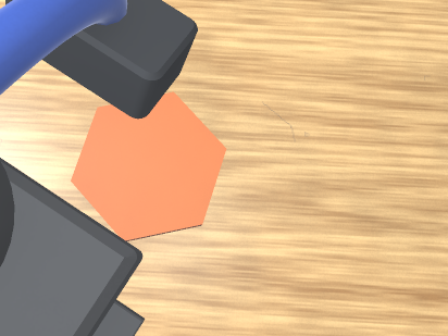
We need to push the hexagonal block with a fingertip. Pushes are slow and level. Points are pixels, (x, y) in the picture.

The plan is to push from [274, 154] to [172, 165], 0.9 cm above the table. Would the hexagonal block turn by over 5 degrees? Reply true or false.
false
